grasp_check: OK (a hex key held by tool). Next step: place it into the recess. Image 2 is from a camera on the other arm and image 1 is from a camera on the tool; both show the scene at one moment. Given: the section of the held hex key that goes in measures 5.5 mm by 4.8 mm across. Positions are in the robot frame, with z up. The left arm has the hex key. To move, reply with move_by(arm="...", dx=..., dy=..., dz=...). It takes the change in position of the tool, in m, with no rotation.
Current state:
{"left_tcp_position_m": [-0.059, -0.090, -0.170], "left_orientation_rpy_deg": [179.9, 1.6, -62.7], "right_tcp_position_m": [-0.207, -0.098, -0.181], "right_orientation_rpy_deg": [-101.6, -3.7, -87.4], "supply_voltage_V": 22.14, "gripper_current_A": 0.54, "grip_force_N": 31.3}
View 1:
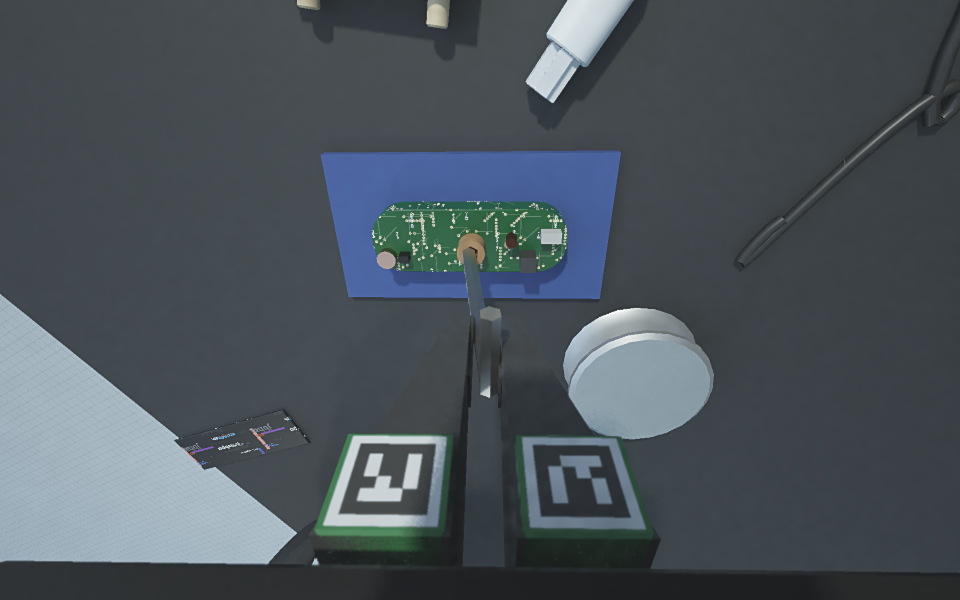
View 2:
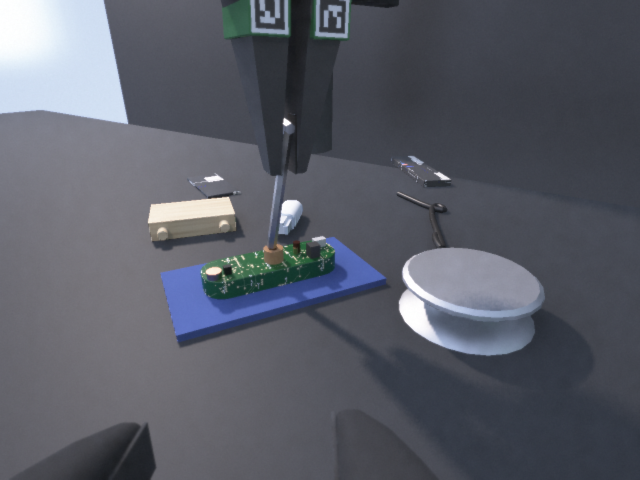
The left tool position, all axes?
[-0.059, -0.090, -0.170]
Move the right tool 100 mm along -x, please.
move_by(arm="right", dx=-0.100, dy=0.000, dz=0.000)
